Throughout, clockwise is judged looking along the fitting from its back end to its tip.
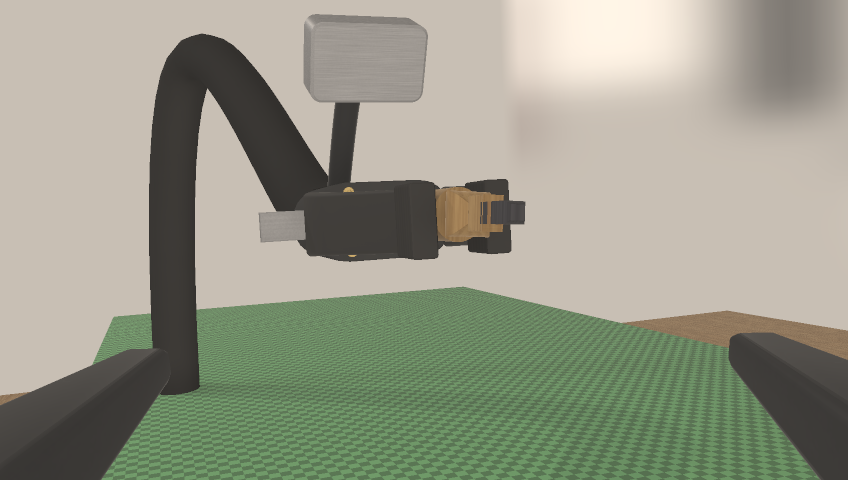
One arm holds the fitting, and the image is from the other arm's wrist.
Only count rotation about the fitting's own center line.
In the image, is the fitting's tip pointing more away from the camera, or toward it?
toward
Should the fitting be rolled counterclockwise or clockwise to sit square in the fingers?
clockwise
